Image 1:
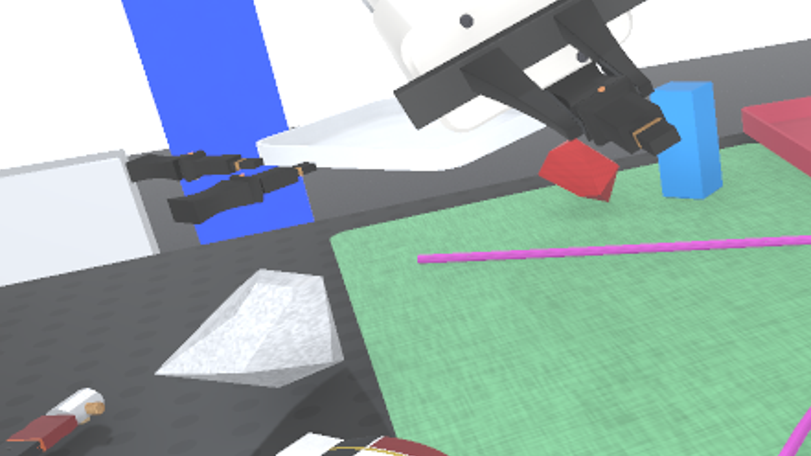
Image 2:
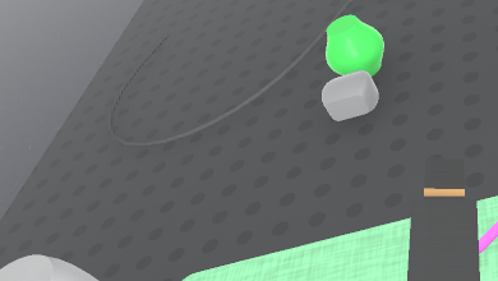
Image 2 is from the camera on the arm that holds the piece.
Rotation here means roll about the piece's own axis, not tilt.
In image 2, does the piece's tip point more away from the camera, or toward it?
Away
